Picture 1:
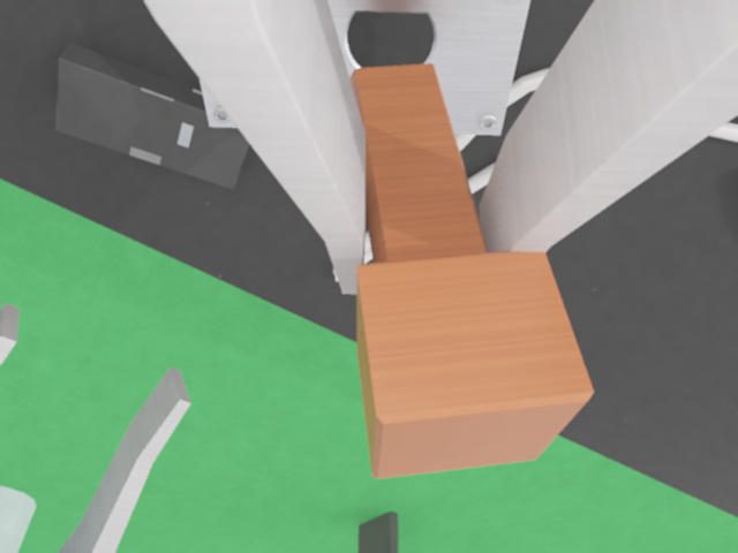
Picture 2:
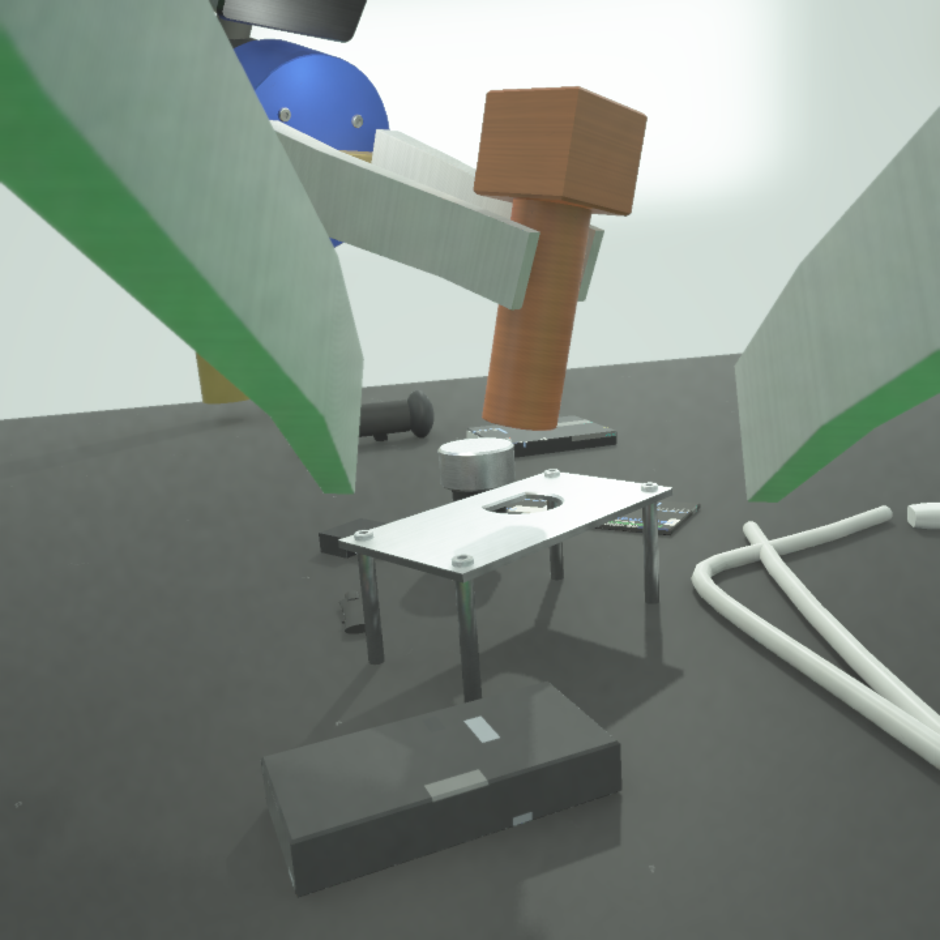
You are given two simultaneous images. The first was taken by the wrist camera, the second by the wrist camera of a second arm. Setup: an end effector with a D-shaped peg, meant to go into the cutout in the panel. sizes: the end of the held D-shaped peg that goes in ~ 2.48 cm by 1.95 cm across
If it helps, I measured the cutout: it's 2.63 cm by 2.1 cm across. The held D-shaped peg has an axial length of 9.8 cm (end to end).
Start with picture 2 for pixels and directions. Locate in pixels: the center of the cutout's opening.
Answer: (522, 502)

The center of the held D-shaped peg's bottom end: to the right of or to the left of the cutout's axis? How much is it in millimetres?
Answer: 0 mm

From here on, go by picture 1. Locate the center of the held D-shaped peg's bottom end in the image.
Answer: (392, 86)

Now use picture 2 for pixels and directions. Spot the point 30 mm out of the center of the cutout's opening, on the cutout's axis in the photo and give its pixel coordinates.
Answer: (517, 412)

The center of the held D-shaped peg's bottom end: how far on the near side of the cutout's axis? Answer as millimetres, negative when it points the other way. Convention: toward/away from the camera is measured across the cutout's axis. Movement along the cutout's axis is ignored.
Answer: 0

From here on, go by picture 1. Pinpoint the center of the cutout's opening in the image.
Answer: (390, 40)

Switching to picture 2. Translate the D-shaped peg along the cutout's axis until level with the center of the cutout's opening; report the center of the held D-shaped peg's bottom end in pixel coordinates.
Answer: (523, 502)

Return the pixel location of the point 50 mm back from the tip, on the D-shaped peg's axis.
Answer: (542, 265)

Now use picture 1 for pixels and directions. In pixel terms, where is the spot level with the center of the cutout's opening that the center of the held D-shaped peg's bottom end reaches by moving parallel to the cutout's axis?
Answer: (391, 40)

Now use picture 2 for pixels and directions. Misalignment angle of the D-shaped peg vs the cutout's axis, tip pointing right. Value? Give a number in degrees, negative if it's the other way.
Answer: -12

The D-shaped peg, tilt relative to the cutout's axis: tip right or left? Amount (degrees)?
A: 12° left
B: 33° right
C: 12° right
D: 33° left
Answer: A

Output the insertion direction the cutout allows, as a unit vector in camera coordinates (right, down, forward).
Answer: [0.07, 0.97, 0.22]

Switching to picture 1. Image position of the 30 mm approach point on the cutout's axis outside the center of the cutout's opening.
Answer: (391, 93)

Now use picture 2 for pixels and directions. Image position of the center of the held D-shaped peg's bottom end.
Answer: (518, 422)

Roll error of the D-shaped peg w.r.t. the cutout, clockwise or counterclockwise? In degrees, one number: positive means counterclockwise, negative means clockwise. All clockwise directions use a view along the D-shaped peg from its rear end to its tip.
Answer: 1

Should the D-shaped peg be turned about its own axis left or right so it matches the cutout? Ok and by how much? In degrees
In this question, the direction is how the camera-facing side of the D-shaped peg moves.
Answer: Left, 1°

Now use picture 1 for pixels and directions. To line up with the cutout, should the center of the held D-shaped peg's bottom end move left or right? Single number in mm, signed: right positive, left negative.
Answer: 0
